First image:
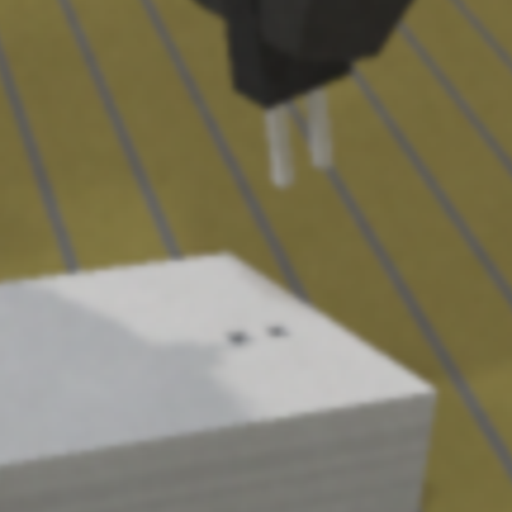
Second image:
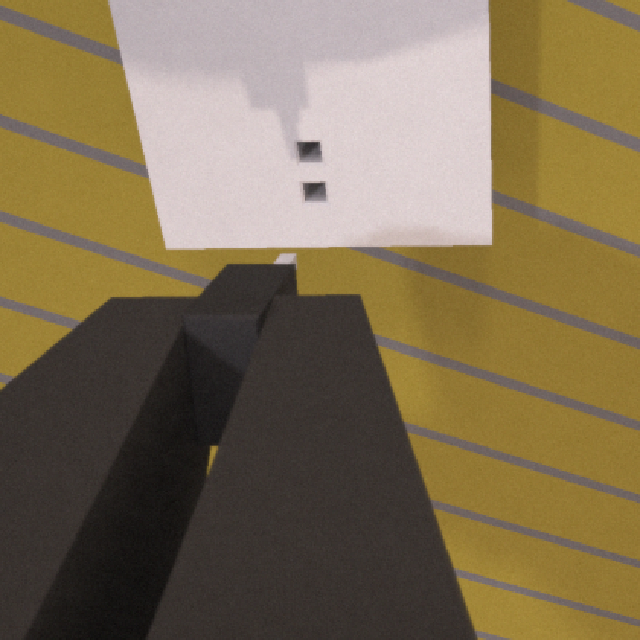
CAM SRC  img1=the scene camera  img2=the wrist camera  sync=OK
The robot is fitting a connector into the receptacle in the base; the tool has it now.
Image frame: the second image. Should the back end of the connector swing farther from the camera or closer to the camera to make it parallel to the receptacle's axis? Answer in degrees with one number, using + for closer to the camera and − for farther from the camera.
-16

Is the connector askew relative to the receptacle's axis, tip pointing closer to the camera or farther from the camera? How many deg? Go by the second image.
16° farther

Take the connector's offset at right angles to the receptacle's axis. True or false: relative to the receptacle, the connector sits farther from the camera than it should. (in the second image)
True

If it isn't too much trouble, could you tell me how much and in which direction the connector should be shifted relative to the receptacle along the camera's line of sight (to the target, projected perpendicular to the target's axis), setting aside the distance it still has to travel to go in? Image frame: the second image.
2.7 mm toward the camera

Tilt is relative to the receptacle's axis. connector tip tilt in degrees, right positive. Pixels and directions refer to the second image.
7

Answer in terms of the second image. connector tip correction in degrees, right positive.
-7
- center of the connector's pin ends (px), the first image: [303, 173]
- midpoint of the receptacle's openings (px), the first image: [259, 333]
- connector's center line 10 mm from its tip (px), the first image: [294, 90]
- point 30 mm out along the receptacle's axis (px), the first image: [296, 65]
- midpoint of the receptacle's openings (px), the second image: [312, 173]
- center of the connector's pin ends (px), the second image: [290, 285]
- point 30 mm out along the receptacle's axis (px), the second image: [269, 337]
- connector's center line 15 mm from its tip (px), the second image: [256, 337]
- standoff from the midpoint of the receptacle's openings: 17.8 mm
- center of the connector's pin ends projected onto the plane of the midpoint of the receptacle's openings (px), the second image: [313, 195]
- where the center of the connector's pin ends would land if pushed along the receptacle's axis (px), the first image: [281, 330]

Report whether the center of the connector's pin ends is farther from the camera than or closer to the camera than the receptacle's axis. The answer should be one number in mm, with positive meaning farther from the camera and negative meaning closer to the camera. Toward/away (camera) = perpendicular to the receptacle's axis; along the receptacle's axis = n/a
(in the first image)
1.6

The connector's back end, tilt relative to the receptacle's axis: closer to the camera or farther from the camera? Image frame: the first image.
closer

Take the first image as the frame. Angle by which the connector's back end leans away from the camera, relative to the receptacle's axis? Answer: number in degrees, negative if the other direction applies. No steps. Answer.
-12
